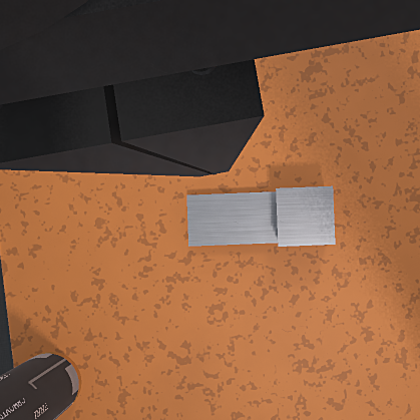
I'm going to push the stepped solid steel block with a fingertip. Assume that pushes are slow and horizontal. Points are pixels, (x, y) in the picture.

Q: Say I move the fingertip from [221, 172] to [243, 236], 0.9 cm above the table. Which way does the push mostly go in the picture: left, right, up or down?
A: down

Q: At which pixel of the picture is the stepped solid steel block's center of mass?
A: [281, 217]

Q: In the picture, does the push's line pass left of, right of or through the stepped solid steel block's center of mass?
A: Left of it

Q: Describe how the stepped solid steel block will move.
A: It slides, and turns counterclockwise by about 40° (seen from above).
